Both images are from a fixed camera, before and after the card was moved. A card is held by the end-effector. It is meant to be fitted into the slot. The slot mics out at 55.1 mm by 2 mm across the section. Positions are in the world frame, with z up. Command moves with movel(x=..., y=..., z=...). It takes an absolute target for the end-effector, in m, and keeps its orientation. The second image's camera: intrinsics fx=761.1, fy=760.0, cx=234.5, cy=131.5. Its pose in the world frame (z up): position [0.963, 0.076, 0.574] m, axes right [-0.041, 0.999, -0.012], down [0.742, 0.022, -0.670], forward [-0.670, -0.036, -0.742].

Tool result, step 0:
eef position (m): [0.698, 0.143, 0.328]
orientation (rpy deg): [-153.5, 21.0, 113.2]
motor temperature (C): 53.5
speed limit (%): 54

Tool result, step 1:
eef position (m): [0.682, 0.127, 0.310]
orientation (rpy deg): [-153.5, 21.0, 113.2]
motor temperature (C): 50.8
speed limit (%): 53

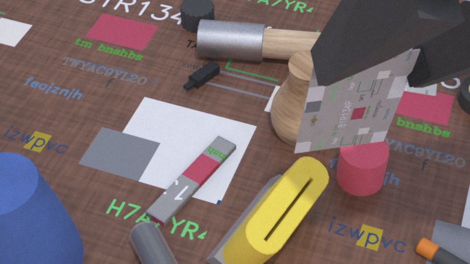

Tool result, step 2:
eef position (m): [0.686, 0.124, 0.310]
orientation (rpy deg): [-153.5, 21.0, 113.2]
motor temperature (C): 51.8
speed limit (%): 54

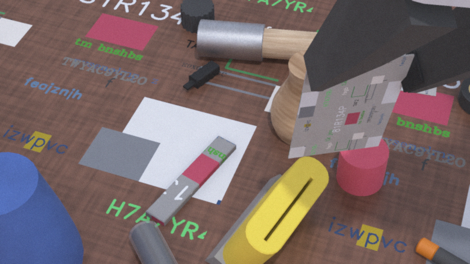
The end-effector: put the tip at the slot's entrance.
movel(x=0.701, y=0.100, z=0.275)
